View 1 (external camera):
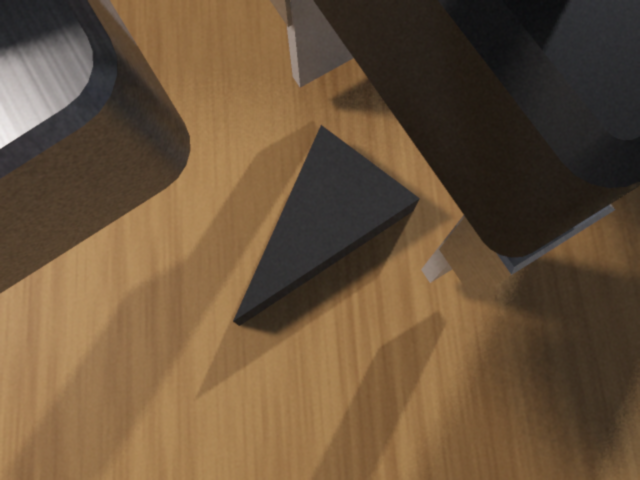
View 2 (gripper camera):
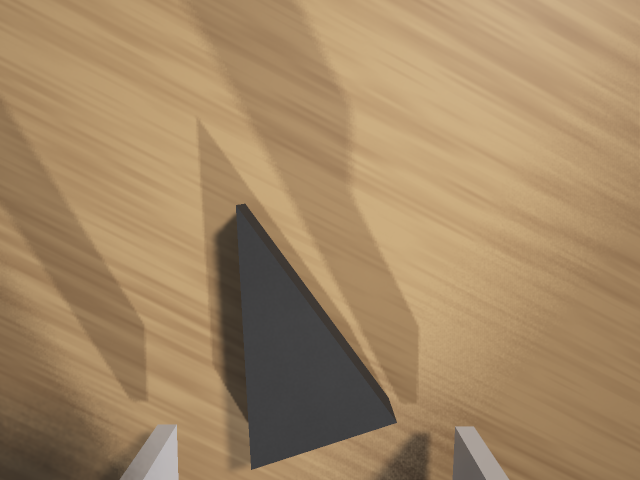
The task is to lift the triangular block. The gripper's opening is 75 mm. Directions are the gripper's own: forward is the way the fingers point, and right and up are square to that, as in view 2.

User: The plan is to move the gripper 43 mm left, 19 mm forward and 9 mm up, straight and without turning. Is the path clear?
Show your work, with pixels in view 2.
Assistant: Path of the gripper's tip: (315, 463) to (181, 397)
Height above the table: 13 mm to -6 mm
After 18 mm, a finger hits the triangular block at (391, 408).
Answer: No
